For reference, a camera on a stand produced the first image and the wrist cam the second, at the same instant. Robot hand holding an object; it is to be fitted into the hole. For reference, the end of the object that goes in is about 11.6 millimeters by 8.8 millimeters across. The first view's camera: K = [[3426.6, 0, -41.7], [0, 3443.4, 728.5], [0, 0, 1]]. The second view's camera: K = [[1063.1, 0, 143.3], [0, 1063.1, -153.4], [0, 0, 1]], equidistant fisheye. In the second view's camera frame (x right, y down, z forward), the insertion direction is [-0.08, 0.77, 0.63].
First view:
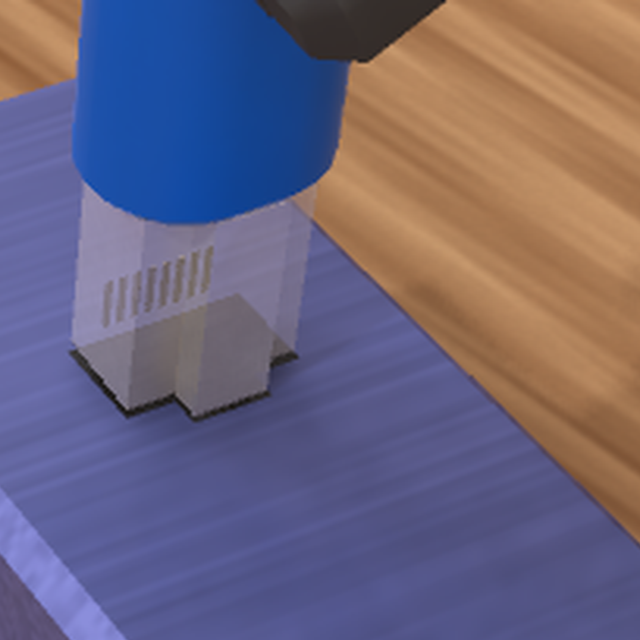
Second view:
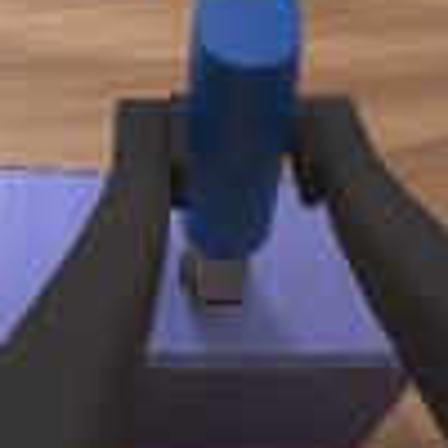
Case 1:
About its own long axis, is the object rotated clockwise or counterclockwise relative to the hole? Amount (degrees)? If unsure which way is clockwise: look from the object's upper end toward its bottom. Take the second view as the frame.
0°

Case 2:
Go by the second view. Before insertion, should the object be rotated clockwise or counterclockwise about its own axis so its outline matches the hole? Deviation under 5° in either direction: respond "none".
none

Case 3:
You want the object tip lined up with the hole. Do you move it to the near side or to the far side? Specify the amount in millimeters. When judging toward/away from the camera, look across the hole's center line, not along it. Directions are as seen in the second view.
0 mm

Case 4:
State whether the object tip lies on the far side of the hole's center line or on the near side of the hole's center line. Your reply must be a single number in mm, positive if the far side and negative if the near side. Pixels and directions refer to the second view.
0

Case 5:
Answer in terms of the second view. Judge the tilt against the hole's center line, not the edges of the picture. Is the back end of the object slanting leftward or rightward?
It slants leftward.
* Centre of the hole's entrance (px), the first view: (183, 354)
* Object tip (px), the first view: (182, 348)
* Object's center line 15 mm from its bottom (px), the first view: (204, 152)
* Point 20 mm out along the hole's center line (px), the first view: (203, 72)
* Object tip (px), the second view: (218, 265)
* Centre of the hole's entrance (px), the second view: (218, 268)
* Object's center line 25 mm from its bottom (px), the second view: (230, 171)
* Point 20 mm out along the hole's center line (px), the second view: (239, 197)
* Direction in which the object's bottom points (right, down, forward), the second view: [-0.01, 0.78, 0.63]
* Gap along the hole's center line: 1 mm
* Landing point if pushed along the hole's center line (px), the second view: (218, 267)
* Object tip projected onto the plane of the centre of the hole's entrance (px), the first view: (181, 355)

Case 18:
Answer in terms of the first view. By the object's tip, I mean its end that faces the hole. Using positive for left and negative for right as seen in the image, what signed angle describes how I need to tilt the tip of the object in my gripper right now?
-2°

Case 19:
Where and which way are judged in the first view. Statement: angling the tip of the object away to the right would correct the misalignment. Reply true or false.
true
